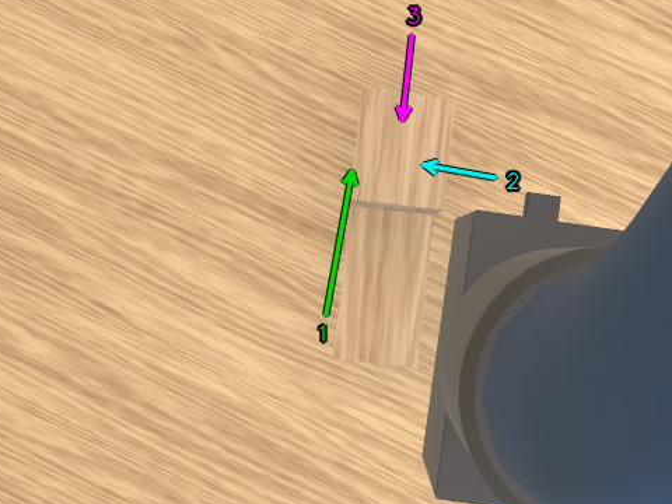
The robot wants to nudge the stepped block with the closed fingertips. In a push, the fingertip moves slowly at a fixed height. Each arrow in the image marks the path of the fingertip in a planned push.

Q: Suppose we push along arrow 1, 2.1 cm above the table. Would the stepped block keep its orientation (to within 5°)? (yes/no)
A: no
